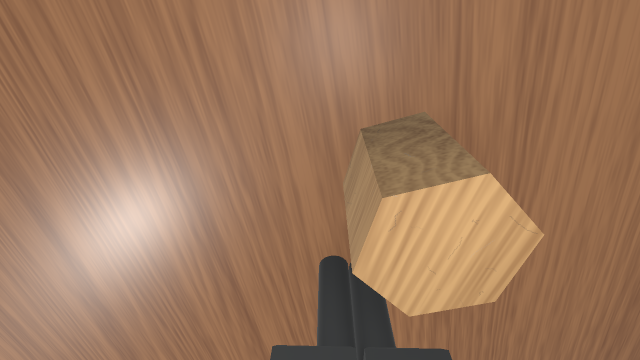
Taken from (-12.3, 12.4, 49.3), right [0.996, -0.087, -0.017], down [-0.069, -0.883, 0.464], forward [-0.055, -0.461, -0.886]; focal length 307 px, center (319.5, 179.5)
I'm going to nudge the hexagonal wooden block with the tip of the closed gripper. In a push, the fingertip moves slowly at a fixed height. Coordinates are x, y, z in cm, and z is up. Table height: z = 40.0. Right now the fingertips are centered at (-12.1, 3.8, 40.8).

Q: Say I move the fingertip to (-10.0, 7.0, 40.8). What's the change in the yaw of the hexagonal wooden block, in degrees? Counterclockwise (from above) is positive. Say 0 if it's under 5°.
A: 25

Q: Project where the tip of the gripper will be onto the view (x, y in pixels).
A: (409, 198)

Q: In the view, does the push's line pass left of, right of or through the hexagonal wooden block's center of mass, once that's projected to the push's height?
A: Right of it
